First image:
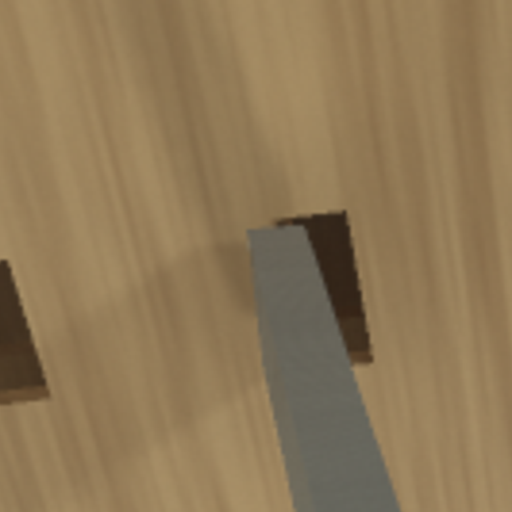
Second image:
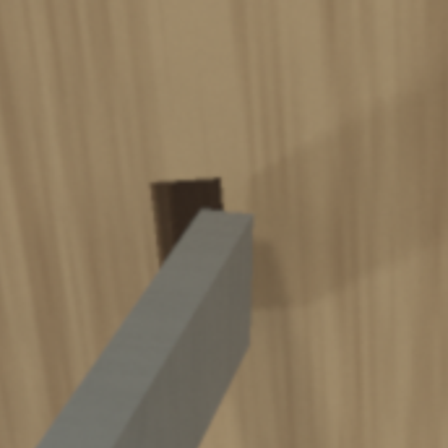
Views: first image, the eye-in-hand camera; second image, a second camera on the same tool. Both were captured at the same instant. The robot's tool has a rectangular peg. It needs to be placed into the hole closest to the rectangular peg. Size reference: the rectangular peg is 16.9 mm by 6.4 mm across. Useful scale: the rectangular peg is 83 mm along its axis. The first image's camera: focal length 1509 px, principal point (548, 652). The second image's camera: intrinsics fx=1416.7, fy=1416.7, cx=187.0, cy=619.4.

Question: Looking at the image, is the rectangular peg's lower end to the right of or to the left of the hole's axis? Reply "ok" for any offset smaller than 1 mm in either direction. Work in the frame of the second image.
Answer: right
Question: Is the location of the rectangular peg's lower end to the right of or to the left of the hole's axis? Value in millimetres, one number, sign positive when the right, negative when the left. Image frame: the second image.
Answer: 4.8
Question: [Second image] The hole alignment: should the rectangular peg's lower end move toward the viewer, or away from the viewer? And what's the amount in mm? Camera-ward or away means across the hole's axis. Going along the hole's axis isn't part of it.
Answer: 0.3 mm toward
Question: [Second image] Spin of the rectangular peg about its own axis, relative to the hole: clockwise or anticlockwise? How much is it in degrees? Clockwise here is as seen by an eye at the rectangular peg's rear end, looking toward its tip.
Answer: 6° clockwise
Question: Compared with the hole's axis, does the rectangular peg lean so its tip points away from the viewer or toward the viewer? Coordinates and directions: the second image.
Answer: toward
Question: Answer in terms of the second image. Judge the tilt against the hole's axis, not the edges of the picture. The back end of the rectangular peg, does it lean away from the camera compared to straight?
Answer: Yes
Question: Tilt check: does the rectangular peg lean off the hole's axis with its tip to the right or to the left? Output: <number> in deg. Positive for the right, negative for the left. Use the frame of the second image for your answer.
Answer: 8
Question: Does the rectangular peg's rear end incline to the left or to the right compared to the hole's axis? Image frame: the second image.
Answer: left
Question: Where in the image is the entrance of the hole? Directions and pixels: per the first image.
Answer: (324, 294)
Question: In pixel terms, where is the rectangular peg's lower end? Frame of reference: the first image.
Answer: (282, 295)
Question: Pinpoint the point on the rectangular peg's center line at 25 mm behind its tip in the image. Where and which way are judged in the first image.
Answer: (305, 381)
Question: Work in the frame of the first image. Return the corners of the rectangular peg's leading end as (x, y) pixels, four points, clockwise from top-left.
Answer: (256, 234), (294, 231), (306, 352), (269, 355)
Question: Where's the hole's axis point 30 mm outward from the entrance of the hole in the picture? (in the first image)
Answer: (314, 401)
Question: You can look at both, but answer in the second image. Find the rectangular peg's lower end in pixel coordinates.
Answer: (228, 275)
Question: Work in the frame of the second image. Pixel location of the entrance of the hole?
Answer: (192, 256)
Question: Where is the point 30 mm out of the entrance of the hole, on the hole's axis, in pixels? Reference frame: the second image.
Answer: (168, 356)
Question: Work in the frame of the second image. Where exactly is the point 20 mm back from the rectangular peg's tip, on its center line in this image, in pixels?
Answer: (190, 341)
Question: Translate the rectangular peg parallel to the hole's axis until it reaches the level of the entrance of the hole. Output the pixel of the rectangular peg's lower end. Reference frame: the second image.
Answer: (229, 266)
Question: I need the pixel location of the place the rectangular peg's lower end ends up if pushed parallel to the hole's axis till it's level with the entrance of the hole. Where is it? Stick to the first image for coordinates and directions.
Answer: (283, 285)
